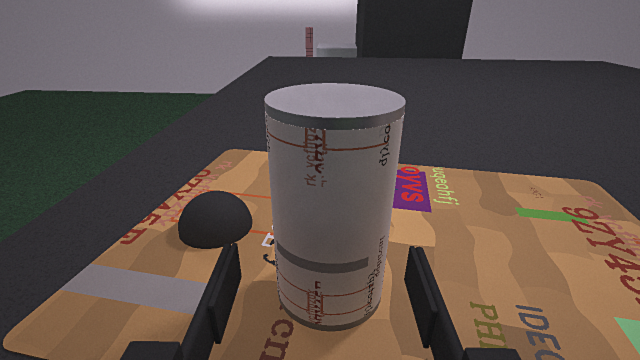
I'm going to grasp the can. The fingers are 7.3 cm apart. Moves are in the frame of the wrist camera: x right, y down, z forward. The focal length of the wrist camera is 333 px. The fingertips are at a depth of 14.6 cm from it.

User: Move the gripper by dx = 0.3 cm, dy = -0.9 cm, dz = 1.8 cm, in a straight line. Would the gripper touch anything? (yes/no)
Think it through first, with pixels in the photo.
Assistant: Path of the gripper's tip: (322, 261) to (329, 233)
Height above the table: 6.1 cm to 6.1 cm
Nothing is in the way.
Answer: no
